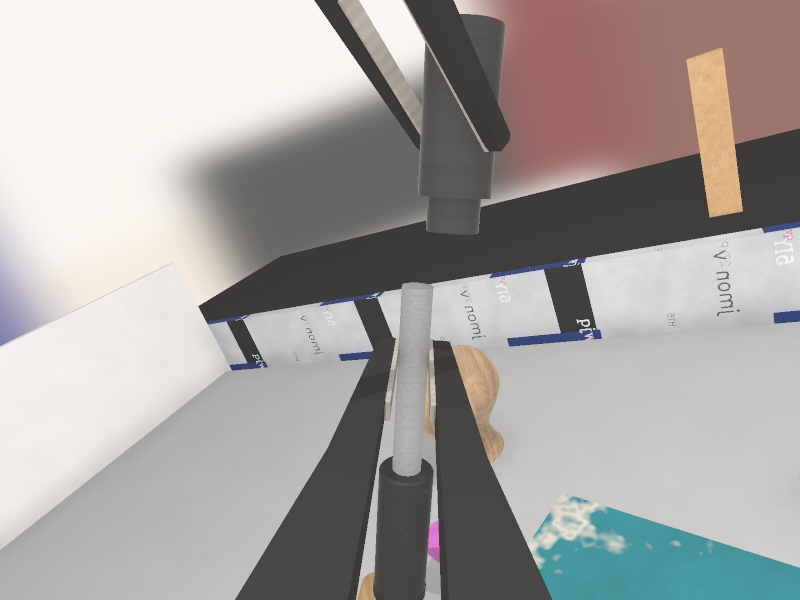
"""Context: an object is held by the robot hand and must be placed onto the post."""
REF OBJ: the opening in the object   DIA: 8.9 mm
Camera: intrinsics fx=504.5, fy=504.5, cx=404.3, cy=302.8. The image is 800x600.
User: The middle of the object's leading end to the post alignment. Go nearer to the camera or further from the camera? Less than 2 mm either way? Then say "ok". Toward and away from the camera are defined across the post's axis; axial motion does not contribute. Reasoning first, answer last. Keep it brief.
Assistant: Leading end at (452, 231), post at (417, 285)
Gap along the axis ≈ 13.8 mm
Pushed straight on, it lands at (448, 282)
Its miss has a component of 5.4 px further from the camera
Scale that way ≈ 0.78 px/mm
Offset = 5.4 / 0.78 = 6.9 mm
So: Nearer
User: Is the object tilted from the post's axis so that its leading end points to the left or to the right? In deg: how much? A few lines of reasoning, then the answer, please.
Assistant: Leading end at (452, 231)
30 mm back along its center line: (459, 111)
If it were straight, that would be at (461, 111)
The difference has a component of 1.2 px to the left
At about 4.0 px/mm, that's 1.2 / 4.0 = 0.3 mm
Its tail end leans asin(0.3 / 30) = 1° that way, so its leading end points to the right
So: Right, 1°
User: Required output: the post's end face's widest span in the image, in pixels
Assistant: 32 px
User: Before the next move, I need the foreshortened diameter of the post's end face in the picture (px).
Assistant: 7 px
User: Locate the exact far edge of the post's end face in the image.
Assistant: (418, 282)
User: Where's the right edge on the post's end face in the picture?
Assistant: (433, 287)
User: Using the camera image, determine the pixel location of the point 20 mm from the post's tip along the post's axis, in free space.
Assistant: (422, 207)
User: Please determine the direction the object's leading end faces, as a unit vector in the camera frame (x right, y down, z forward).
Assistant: [-0.04, 0.97, 0.25]
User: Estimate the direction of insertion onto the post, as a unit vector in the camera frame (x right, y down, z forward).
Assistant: [-0.05, 0.97, 0.25]
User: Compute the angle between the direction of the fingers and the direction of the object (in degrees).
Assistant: 44°
